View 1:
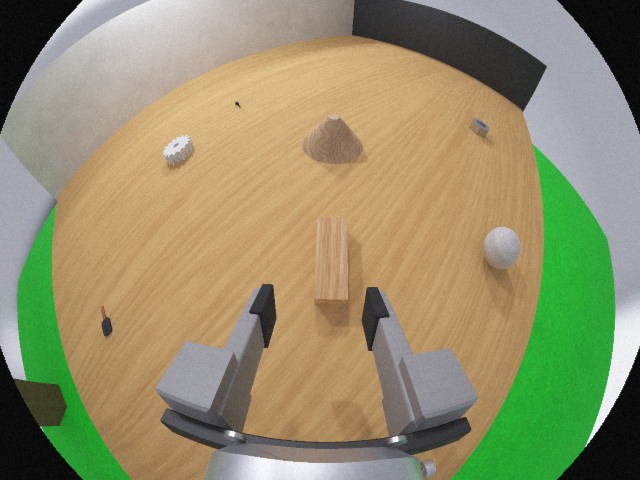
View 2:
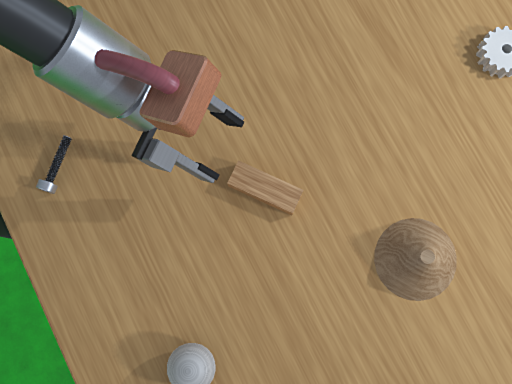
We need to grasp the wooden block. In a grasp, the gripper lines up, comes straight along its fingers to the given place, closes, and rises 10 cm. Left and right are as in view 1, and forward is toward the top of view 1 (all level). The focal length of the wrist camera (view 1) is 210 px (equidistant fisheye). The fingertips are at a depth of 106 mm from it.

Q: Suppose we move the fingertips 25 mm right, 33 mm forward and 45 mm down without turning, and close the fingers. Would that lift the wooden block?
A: No

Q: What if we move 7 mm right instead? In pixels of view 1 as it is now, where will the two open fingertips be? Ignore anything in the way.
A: (287, 302) and (375, 303)

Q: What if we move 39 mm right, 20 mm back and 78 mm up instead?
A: (419, 339) and (555, 304)
